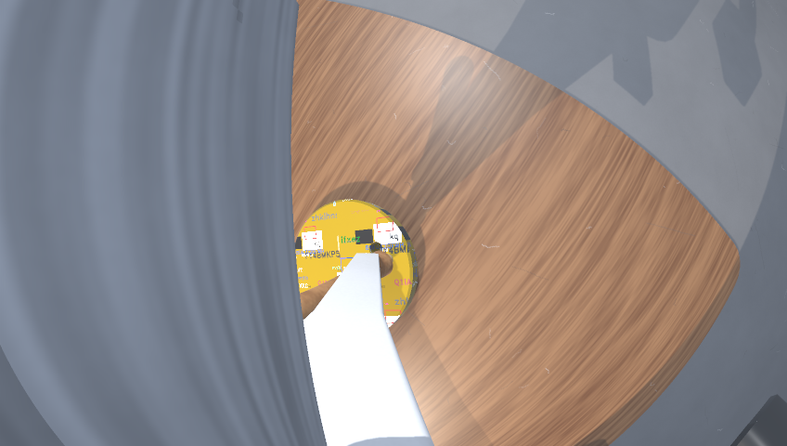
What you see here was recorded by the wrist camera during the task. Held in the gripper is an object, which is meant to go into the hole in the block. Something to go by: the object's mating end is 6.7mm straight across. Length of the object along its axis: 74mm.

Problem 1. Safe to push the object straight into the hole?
No. Swing the object's rear end 11° up in the image and 10° closer to the camera, pivoting on its tip. Move the object 6.4 mm up in the image and 8.3 mm farther from the camera. Then guide it straight in.
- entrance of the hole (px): x=375, y=248
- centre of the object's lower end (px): x=389, y=258
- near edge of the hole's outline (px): x=381, y=247
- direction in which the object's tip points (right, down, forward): [0.48, -0.20, 0.85]
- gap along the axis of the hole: 2.5 mm
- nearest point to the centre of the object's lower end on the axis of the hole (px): x=373, y=248
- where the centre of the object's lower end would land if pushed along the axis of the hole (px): x=391, y=257
